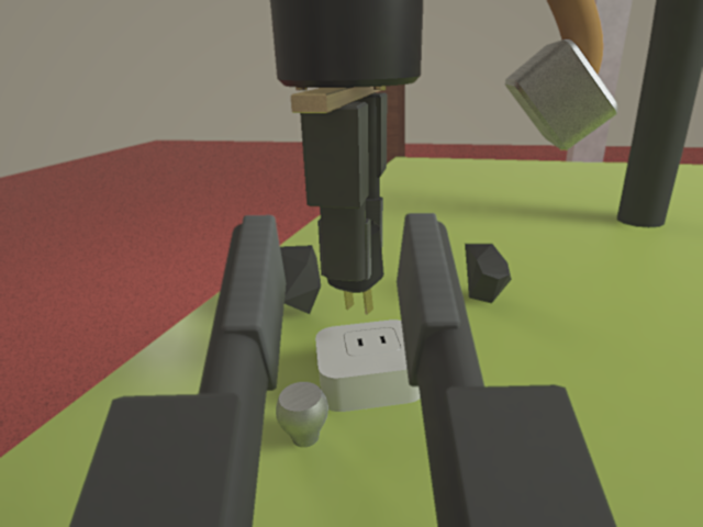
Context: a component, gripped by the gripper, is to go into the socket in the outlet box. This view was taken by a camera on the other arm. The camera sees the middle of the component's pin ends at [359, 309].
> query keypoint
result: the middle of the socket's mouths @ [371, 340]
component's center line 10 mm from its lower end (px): [357, 294]
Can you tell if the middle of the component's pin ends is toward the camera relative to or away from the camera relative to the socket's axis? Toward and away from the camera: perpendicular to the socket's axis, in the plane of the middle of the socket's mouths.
away
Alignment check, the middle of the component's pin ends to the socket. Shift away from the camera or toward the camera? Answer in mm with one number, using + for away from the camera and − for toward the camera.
-6.2
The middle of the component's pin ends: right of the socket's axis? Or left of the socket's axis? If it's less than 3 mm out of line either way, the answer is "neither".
left
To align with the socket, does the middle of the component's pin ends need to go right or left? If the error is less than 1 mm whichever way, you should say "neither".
right
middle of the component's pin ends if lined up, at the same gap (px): [370, 315]
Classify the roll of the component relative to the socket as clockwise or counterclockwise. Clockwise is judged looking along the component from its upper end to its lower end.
clockwise
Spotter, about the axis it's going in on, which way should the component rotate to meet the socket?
Counterclockwise
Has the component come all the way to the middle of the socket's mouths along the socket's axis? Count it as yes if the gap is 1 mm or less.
no
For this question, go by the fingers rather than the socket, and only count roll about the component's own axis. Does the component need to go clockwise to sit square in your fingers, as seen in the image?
No
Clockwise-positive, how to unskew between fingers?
-21.3°
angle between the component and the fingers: 4.7 deg
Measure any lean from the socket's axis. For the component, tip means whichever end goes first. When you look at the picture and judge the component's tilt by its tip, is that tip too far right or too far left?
The tip is too far right.
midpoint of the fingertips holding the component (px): [354, 260]
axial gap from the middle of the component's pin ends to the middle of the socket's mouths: 16.5 mm
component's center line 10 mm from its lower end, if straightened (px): [358, 293]
